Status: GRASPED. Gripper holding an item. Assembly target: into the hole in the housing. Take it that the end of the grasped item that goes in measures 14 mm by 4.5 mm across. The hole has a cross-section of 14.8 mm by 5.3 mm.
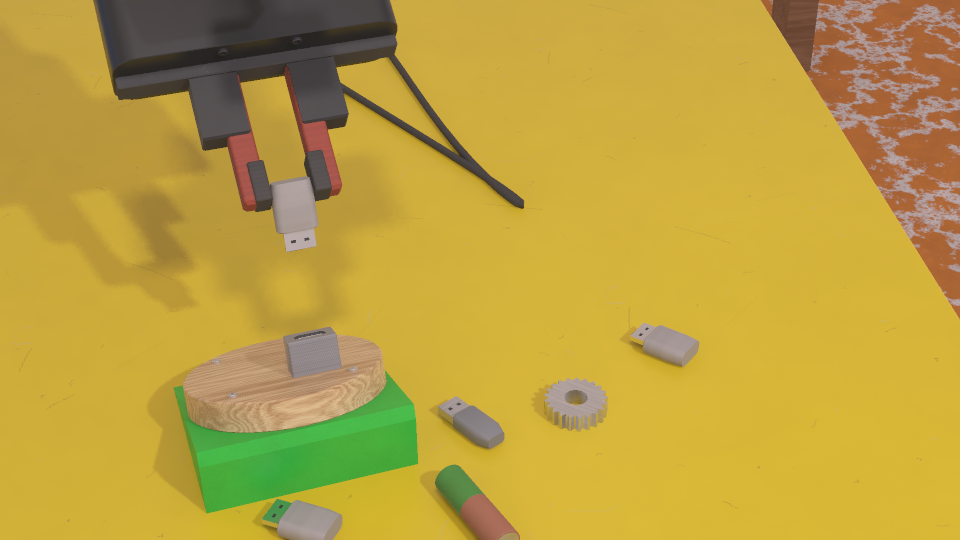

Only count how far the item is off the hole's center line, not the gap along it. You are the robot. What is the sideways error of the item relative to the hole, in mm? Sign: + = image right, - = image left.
+2 mm
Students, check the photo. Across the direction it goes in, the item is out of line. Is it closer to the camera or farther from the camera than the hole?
Closer
